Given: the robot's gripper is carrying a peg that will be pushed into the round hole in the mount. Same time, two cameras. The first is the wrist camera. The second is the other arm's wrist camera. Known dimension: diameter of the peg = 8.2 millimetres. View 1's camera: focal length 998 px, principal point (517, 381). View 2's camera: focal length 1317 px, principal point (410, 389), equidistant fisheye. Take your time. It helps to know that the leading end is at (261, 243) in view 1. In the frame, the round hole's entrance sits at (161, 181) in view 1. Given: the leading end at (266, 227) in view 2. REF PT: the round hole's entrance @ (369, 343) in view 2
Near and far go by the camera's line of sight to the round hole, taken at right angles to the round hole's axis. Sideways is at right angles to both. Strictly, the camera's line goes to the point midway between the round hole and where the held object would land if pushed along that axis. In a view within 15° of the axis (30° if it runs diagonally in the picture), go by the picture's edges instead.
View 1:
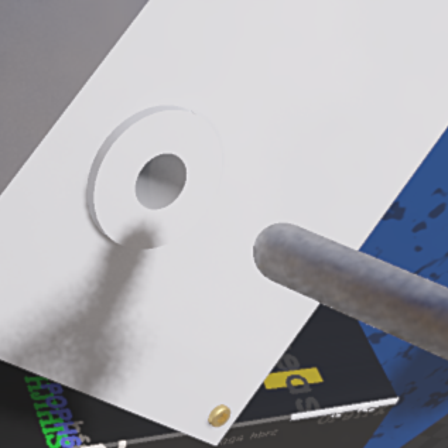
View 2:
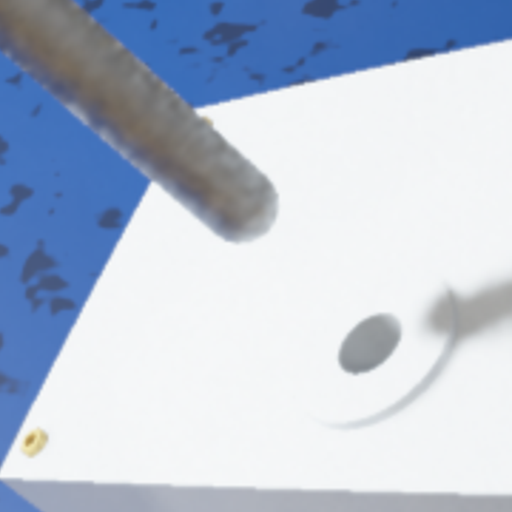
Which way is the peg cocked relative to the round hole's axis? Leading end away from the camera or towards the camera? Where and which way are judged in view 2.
Towards
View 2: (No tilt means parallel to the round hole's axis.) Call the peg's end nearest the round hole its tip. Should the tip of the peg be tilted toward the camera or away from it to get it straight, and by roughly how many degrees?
Away from the camera, 6°
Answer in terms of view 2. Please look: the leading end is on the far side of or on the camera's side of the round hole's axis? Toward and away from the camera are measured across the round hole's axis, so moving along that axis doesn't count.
Far side
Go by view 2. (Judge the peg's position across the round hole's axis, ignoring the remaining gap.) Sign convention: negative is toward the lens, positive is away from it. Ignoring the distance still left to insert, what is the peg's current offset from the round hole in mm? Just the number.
0.9
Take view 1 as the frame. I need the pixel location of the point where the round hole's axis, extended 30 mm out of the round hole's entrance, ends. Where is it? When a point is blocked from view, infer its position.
(307, 279)
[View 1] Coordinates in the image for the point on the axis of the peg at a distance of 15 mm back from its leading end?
(348, 280)
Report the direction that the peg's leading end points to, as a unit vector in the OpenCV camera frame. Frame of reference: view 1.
[-0.85, -0.38, 0.38]
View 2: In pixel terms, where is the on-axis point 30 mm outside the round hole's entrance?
(213, 170)
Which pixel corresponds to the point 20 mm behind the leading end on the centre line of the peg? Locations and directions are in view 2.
(130, 108)
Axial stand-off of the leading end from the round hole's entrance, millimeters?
20.2 mm
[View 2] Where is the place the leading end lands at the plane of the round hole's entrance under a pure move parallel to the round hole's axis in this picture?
(367, 339)
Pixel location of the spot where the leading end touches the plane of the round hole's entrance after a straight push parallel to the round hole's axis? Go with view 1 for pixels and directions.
(166, 180)
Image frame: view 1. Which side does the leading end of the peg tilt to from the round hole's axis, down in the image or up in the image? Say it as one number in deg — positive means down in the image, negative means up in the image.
8
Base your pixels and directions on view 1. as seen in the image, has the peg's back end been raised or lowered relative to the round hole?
it's been raised.
